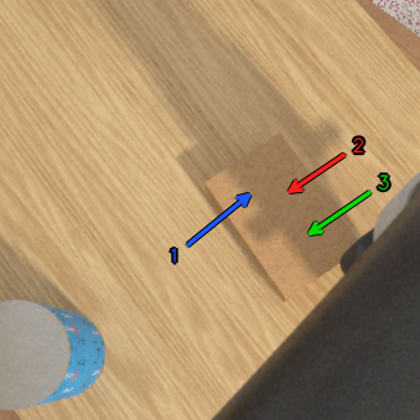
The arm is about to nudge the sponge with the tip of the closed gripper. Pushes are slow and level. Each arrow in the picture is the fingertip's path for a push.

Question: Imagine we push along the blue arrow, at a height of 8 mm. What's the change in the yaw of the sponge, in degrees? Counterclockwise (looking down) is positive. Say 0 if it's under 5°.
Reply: -28
